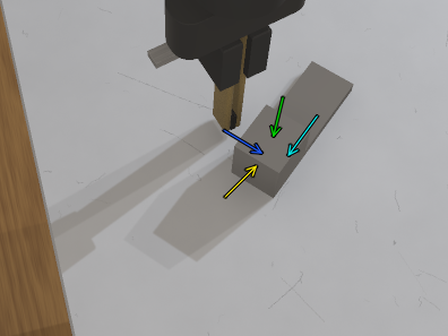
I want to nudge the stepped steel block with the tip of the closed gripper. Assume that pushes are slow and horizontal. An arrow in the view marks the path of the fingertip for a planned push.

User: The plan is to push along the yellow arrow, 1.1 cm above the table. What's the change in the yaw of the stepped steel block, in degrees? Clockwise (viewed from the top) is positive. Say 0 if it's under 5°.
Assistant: 0
